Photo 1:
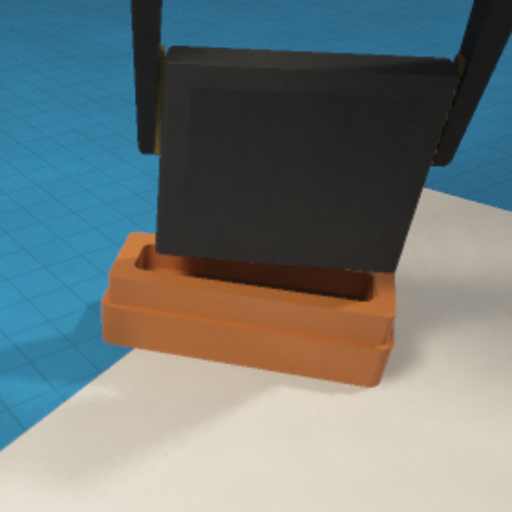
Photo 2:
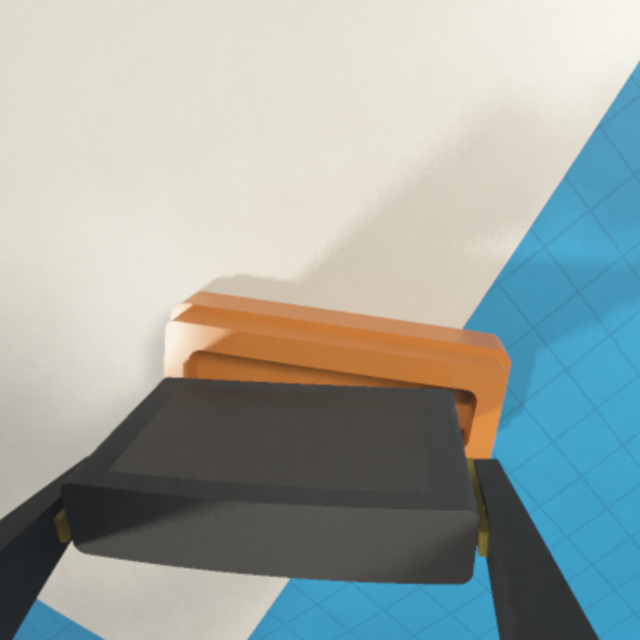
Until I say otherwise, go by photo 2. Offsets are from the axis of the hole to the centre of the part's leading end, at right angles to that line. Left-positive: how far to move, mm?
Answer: -4.5 mm

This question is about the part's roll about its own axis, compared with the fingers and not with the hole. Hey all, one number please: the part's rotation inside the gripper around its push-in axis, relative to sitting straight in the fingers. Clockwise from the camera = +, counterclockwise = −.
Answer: 3°

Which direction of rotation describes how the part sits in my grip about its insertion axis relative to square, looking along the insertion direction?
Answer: Clockwise

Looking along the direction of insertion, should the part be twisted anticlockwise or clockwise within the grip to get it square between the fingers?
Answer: anticlockwise

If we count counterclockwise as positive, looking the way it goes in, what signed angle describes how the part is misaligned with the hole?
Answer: 6°

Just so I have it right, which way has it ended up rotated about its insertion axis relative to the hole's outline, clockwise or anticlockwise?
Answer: Anticlockwise
